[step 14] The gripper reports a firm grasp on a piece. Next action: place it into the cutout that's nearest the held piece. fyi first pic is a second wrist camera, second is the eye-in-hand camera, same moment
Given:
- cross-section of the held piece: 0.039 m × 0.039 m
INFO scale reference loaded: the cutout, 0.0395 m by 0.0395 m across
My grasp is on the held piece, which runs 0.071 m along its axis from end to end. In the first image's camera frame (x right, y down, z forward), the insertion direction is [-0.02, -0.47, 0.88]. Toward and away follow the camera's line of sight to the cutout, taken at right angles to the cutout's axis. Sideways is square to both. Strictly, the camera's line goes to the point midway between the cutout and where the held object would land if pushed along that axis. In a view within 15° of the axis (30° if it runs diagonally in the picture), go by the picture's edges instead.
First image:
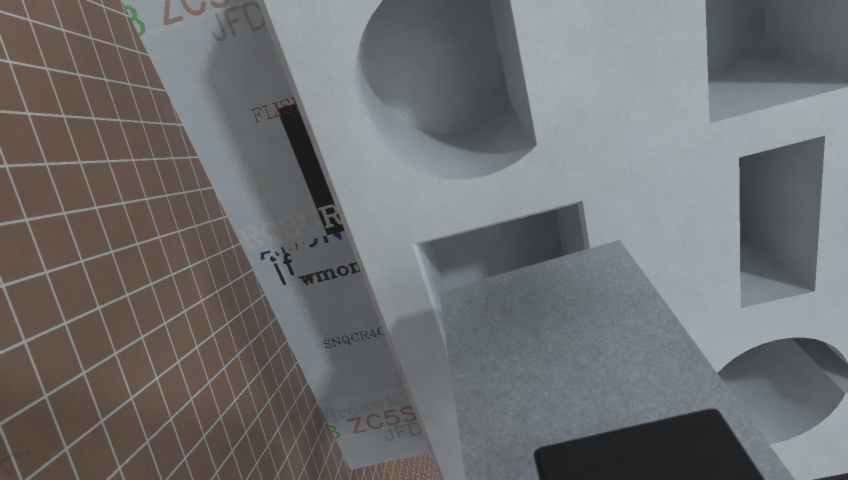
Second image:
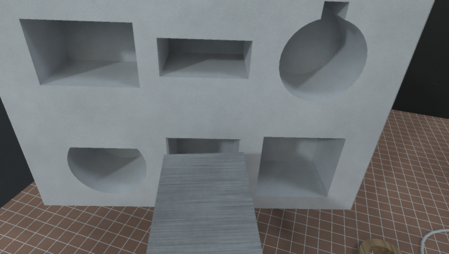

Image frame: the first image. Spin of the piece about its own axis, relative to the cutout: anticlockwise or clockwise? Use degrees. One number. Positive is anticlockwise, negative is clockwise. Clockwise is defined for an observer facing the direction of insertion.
2.1
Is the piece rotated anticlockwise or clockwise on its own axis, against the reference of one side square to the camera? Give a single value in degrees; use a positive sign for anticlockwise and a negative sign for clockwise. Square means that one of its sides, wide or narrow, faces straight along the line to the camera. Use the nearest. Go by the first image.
-4.9
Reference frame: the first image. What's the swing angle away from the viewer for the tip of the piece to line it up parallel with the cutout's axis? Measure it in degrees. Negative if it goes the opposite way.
2.0
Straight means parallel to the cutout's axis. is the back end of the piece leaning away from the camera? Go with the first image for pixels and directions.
yes
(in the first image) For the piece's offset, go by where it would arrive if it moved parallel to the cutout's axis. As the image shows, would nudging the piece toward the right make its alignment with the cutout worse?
Yes
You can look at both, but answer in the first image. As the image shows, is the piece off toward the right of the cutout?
Yes
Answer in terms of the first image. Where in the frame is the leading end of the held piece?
(545, 335)
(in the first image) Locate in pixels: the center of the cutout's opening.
(512, 292)
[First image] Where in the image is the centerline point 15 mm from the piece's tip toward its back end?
(563, 381)
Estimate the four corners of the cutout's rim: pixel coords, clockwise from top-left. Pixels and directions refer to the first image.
(417, 246), (578, 205), (599, 335), (455, 367)
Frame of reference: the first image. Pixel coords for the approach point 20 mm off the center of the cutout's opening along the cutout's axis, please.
(527, 342)
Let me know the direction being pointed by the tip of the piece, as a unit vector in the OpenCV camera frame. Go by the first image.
[-0.04, -0.49, 0.87]
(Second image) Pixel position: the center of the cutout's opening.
(203, 167)
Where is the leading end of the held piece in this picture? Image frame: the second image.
(204, 182)
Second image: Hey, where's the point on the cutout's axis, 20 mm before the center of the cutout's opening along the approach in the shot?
(202, 192)
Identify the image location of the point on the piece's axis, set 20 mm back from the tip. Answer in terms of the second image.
(205, 212)
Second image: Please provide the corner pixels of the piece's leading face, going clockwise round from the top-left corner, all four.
(163, 154), (243, 152), (240, 207), (170, 210)
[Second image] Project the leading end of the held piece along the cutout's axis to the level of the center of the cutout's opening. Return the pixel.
(205, 161)
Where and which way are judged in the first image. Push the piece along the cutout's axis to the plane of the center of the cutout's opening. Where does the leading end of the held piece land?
(530, 292)
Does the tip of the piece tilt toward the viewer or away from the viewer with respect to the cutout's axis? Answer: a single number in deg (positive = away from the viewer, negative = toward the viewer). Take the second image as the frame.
1.0
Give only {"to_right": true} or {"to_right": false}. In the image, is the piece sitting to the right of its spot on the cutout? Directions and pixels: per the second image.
{"to_right": true}
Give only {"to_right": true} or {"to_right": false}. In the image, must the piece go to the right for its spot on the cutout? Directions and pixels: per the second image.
{"to_right": false}
